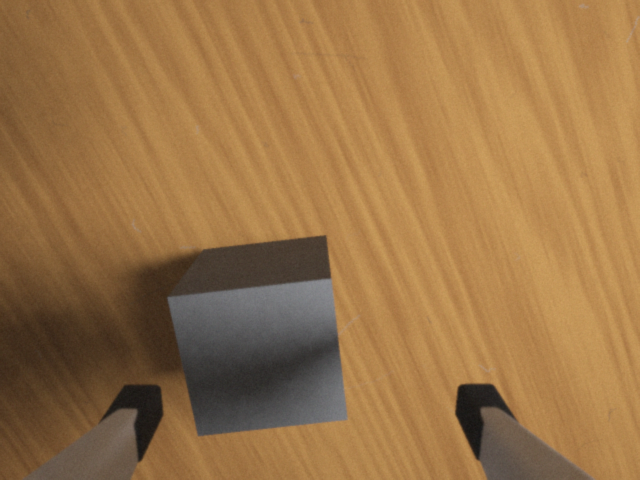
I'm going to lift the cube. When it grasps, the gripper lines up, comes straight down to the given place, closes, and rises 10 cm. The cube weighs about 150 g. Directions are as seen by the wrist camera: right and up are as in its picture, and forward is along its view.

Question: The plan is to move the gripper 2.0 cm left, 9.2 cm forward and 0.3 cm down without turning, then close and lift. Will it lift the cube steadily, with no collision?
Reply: Yes

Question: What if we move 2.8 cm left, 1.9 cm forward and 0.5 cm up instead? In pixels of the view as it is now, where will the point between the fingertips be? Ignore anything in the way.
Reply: (212, 359)

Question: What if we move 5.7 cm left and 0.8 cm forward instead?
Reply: (90, 389)

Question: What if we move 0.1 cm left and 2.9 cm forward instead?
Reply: (308, 368)

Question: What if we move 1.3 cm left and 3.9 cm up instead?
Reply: (257, 237)

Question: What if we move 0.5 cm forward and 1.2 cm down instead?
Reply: (310, 441)

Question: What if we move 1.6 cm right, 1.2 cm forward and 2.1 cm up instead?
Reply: (372, 305)
